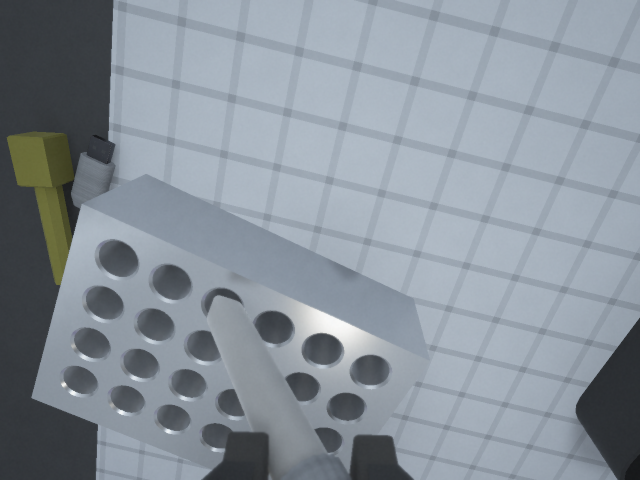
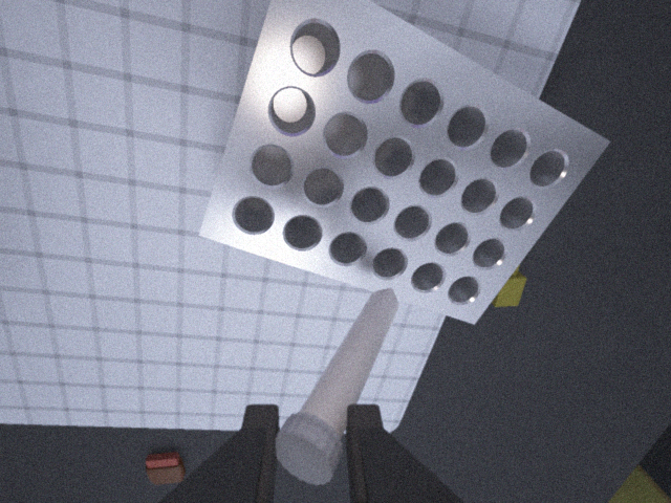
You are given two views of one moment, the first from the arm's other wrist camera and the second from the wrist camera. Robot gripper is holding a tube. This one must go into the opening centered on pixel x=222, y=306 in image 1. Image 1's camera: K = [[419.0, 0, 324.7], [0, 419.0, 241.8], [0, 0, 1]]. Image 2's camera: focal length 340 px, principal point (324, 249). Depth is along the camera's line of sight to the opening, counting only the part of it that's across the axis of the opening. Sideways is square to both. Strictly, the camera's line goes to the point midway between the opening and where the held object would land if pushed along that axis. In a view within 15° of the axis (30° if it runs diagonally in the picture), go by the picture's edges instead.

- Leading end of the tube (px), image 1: (217, 299)
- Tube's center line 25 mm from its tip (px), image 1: (233, 330)
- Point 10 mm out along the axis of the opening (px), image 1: (216, 318)
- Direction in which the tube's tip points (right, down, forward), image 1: [-0.45, -0.38, 0.81]
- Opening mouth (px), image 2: (389, 264)
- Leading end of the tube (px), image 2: (390, 290)
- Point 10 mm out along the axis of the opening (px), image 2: (394, 273)
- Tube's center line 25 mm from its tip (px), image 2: (377, 314)
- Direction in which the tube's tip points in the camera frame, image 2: [0.41, -0.37, 0.83]
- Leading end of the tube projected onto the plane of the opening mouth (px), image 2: (385, 280)
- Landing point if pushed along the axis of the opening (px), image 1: (225, 287)
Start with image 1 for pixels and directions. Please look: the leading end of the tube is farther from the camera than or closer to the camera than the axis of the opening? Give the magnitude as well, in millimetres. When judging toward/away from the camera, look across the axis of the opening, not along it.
10.0 mm closer
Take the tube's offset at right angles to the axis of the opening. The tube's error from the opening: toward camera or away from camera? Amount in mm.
Toward camera, 10.0 mm.
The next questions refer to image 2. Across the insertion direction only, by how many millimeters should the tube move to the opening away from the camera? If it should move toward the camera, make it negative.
-8.4 mm
